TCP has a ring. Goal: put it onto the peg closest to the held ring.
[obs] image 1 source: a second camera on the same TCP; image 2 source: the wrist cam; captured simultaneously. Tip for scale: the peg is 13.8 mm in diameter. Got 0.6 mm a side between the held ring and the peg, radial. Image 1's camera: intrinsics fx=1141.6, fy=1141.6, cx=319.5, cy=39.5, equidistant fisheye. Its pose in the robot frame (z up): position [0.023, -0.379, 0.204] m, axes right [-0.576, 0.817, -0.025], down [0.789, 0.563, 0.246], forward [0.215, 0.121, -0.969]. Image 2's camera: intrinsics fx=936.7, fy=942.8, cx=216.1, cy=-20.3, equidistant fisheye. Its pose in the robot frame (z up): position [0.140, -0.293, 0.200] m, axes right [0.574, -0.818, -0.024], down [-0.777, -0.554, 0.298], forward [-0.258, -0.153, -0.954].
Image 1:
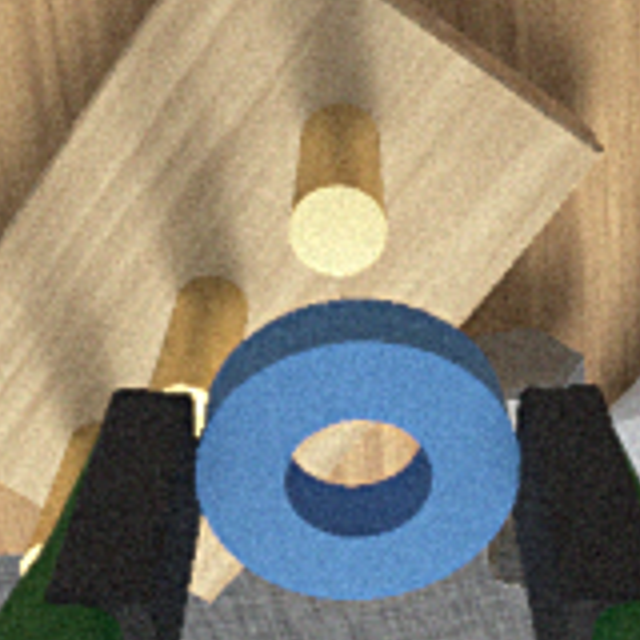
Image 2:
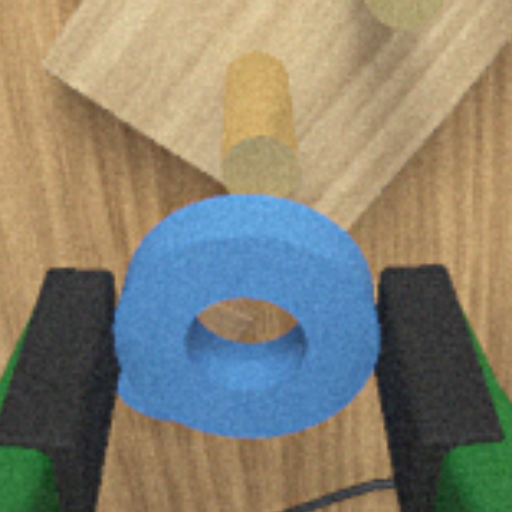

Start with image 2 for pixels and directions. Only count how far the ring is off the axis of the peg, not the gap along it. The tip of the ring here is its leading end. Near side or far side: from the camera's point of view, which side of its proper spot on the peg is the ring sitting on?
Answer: Near side
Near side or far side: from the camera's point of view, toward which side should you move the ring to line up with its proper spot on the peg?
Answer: Far side
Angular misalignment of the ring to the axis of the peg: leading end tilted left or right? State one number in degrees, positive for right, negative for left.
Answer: 3
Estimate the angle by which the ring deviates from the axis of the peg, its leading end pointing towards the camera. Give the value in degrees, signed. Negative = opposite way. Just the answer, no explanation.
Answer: 0
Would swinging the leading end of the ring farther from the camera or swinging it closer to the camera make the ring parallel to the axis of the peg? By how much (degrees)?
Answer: 0°
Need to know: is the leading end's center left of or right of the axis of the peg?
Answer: left
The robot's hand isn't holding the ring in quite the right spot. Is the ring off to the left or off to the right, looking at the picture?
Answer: It's off to the left.
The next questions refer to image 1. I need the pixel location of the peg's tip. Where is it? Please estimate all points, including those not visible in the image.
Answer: x=337, y=231
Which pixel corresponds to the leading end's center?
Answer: x=354, y=430
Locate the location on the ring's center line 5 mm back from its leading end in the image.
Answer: x=356, y=456
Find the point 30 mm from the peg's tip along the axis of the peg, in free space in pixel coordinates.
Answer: x=334, y=334
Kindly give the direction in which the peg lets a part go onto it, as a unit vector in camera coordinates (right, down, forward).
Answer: [0.03, -0.25, 0.97]
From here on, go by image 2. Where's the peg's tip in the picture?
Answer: x=260, y=171
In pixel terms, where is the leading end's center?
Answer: x=248, y=299
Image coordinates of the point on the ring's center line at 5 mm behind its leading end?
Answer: x=247, y=323
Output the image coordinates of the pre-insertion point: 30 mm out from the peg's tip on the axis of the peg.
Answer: x=263, y=269
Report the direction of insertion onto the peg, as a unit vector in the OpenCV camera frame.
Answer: [0.02, -0.30, 0.95]
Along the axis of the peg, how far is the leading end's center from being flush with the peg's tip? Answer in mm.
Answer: 43.5 mm
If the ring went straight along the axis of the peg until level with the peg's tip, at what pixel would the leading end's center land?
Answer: x=247, y=148
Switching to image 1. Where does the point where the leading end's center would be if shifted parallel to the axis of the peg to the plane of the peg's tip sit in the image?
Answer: x=353, y=260
